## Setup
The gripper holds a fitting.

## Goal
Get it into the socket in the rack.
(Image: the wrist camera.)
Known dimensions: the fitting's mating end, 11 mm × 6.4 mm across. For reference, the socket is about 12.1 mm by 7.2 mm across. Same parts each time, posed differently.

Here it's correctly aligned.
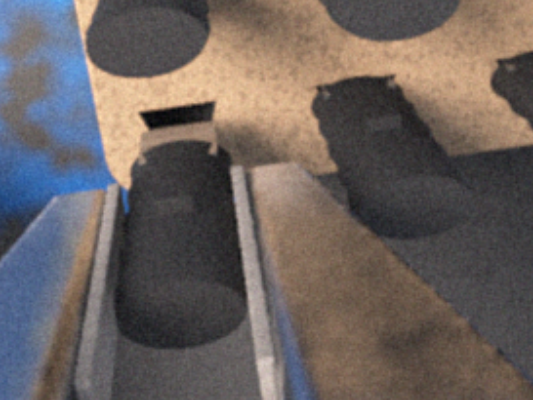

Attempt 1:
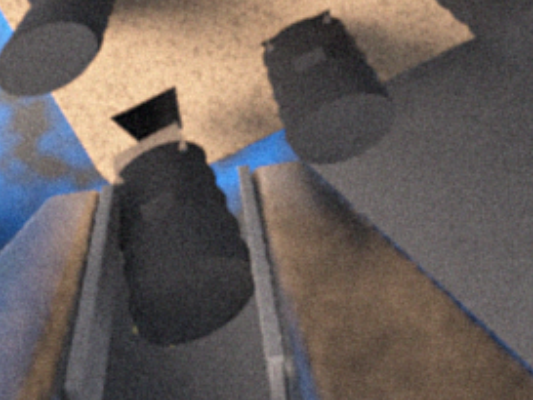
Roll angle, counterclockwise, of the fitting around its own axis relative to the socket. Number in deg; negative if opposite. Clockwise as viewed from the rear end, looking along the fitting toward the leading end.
-1
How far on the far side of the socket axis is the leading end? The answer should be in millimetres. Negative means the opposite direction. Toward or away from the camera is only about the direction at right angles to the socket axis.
0.1
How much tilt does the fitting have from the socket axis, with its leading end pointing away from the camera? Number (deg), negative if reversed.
5
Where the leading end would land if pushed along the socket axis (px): (154,120)
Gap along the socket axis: 11.1 mm

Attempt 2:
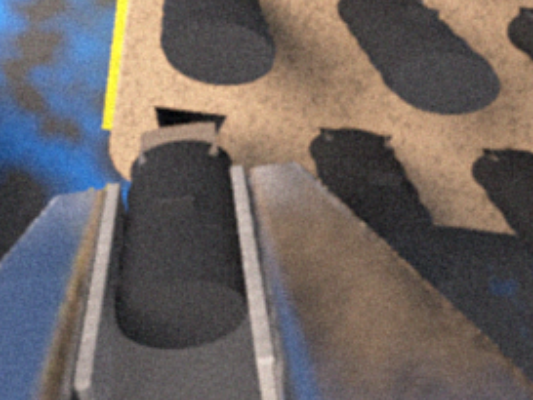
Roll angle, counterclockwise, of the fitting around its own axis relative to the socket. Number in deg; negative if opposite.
16
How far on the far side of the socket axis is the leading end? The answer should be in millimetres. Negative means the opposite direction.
-3.8
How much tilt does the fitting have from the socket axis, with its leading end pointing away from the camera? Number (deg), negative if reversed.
0
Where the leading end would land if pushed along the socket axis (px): (180,110)
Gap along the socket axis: 11.0 mm

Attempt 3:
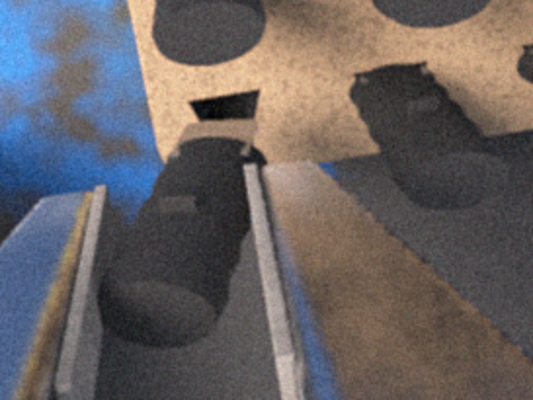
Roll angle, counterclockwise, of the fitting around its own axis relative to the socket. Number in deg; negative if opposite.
-1
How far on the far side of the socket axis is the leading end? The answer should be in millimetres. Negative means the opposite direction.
-2.9
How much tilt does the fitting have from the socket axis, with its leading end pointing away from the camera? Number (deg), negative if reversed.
0
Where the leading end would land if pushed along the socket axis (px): (224,99)
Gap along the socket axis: 13.2 mm

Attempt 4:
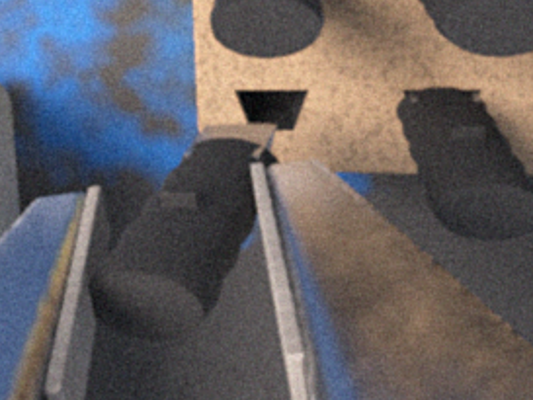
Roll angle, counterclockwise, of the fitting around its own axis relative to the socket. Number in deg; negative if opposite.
6
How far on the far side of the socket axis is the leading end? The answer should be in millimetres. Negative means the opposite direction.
-2.3
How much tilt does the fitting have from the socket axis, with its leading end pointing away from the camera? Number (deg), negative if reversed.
-1
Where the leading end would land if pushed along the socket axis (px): (251,97)
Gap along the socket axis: 15.8 mm

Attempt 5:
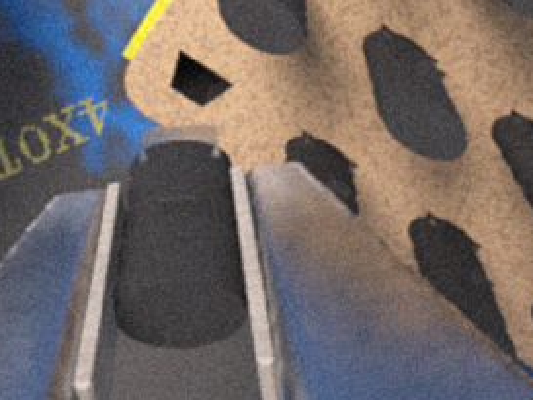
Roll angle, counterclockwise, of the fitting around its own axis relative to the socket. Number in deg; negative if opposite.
36
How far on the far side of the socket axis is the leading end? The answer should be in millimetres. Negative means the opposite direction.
-2.0
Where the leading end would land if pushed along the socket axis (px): (204,74)
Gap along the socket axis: 30.4 mm

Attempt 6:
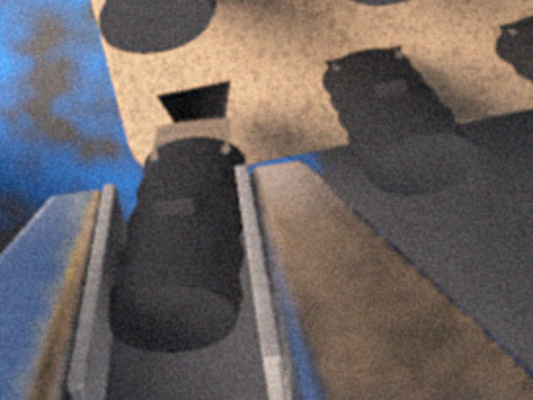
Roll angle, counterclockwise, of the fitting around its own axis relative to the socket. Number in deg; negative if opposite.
-4
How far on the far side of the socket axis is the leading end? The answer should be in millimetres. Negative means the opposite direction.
0.1
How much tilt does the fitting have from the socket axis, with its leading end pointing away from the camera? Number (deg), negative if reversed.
-3
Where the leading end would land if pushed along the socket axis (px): (198,109)
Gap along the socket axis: 9.4 mm
